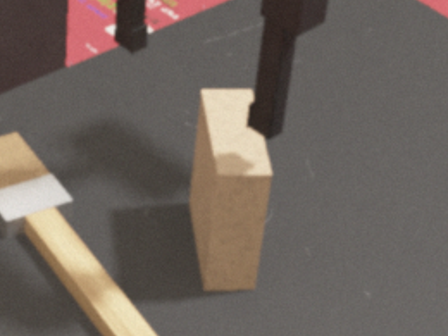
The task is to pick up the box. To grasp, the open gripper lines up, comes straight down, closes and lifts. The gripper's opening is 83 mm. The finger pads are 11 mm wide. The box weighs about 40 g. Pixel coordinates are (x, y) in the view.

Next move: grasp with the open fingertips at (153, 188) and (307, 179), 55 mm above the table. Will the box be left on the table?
No
